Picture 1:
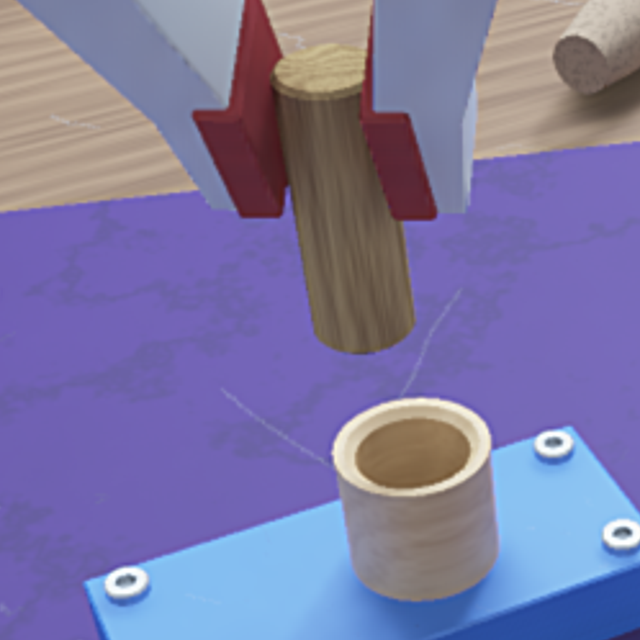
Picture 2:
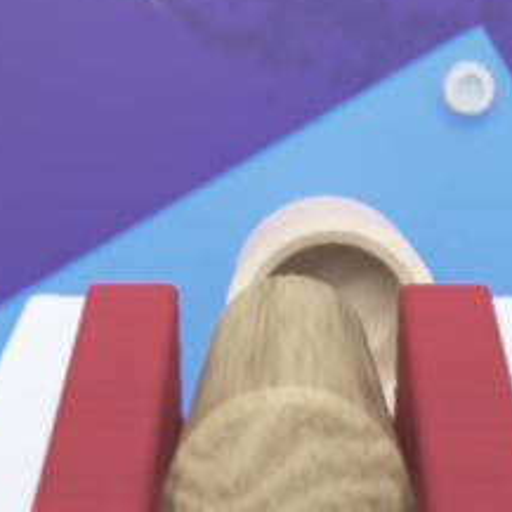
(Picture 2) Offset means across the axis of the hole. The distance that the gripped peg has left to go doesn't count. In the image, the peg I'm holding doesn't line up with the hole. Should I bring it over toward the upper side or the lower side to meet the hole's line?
lower

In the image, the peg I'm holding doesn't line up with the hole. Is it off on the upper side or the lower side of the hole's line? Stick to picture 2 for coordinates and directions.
upper

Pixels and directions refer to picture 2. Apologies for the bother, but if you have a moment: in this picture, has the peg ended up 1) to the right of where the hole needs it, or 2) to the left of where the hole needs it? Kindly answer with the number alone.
2
